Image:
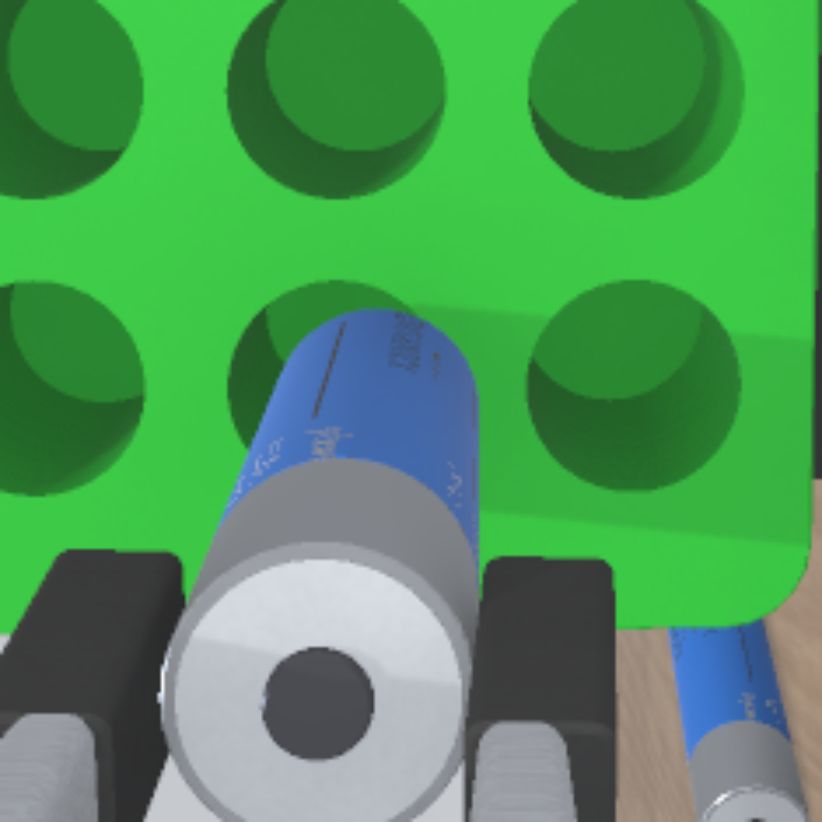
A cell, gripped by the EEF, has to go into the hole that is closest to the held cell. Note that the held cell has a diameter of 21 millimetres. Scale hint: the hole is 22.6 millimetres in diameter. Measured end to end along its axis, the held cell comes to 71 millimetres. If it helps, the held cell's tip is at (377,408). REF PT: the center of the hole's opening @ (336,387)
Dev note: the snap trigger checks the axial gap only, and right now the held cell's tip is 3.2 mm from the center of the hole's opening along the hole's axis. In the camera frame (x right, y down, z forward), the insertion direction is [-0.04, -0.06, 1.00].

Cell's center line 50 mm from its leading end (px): (341,588)
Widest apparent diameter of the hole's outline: 218 px
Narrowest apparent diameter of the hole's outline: 212 px
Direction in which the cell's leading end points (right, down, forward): [-0.04, -0.06, 1.00]
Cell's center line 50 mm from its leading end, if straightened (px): (341,588)
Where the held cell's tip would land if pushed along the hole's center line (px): (378,400)
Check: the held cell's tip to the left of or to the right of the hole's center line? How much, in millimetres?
Right, 4.6 mm
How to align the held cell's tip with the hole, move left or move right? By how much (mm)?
Left, 4.6 mm
